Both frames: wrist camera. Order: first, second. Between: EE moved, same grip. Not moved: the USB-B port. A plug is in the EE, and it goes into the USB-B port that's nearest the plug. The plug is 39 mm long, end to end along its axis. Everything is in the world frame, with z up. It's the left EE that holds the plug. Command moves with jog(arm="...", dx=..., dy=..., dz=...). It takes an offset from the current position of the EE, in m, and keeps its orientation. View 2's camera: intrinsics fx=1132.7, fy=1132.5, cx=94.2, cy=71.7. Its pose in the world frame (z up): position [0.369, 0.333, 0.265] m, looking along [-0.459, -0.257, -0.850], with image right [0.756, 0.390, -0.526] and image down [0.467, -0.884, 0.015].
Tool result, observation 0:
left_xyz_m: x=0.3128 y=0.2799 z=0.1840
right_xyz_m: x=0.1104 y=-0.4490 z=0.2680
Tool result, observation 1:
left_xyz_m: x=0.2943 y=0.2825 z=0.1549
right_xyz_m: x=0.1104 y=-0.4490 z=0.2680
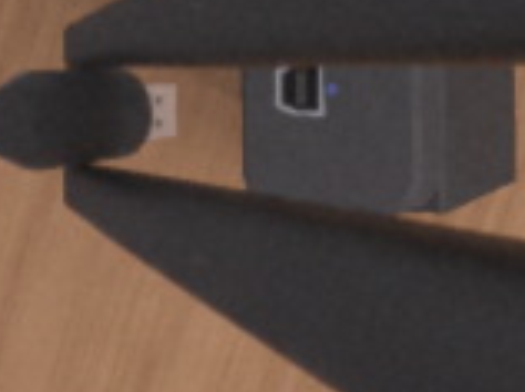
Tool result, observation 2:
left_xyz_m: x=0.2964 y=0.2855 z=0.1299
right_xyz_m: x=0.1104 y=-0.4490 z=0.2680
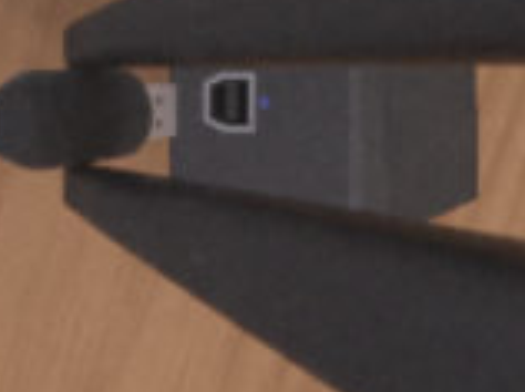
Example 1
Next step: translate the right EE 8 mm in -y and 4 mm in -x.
jog(arm="right", dx=-0.0040, dy=-0.0080, dz=0.0000)
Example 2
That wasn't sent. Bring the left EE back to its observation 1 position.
jog(arm="left", dx=-0.0021, dy=-0.0030, dz=0.0250)
